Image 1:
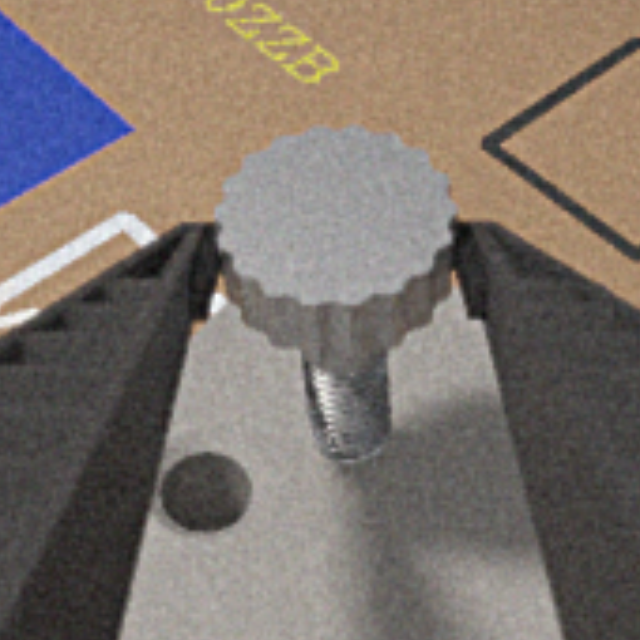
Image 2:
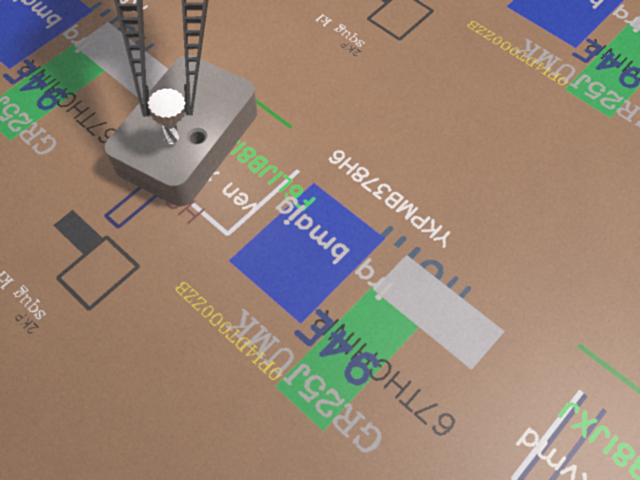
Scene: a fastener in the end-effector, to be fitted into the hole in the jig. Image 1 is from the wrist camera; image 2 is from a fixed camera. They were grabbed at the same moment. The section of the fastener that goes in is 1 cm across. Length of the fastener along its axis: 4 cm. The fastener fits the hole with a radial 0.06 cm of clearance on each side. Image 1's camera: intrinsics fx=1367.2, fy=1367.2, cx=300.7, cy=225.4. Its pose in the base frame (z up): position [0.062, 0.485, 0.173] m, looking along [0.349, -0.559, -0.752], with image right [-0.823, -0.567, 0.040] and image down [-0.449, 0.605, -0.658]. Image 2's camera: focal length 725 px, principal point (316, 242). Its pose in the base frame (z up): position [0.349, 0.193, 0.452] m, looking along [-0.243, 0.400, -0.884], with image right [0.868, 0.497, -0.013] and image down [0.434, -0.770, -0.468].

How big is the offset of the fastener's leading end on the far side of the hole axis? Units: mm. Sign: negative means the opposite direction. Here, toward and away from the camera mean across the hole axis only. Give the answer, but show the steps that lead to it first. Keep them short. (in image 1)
Image 1: leading end at (350, 430), hole at (206, 483)
Image 2: leading end at (171, 139), hole at (196, 136)
Let g be the gap along the axis, d the offset away from image 1's camera, and s the offset to the right in image 1
s ≈ 17.0 mm
In image 1 it looks 5.7 mm out along the axis: 0.51 g + 0.86 d - 0.09 s = 5.7
In image 2 it looks 2.3 mm out along the axis: 0.61 g - 0.77 d + 0.19 s = 2.3
Solving: g = 5.2 mm, d = 5.3 mm
=> 5.3
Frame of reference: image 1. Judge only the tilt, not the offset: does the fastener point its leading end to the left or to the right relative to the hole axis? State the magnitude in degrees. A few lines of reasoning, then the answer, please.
Leading end at (350, 430)
30 mm back along its center line: (339, 273)
If it were straight, that would be at (369, 272)
The difference has a component of 30.3 px to the left
At about 9.61 px/mm, that's 30.3 / 9.61 = 3.2 mm
Its back end leans asin(3.2 / 30) = 6° that way, so its leading end points to the right
=> right, 6°
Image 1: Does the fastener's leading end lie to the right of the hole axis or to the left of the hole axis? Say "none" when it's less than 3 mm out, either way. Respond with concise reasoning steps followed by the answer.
Leading end at (350, 430), hole at (206, 483)
Gap along the axis ≈ 5.2 mm
Pushed straight in, it lands at (347, 452)
Its miss has a component of 139.5 px to the right
Scale that way ≈ 8.2 px/mm
Offset = 139.5 / 8.2 = 17.0 mm
=> right
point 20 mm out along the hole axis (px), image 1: (203, 389)
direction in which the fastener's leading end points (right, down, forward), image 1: [0.07, 0.66, 0.75]
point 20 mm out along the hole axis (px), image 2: (192, 119)
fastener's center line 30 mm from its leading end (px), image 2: (167, 112)
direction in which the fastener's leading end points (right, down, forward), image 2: [-0.09, 0.47, 0.88]
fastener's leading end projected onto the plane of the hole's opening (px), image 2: (172, 143)
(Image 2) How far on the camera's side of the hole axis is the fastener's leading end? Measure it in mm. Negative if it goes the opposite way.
0.6
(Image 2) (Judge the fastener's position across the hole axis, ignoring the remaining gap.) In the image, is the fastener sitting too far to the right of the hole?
No
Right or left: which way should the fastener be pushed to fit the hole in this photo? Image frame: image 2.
It should be pushed to the right.
